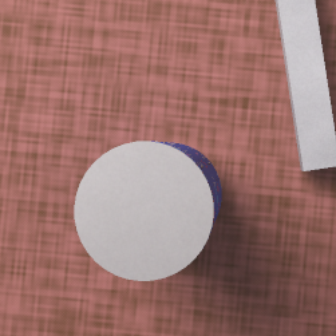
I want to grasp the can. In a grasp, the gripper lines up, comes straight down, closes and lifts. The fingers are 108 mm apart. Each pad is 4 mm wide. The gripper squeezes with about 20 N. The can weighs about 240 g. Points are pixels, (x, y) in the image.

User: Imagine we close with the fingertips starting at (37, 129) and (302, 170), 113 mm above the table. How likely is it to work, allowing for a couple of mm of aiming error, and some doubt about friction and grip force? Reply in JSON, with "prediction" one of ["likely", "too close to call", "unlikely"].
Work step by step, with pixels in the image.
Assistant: Way in: clear.
The fingers overlap it by 21 mm from their tips.
They meet a corner or a slope.
That's too steep for friction to hold.
Answer: {"prediction": "unlikely"}
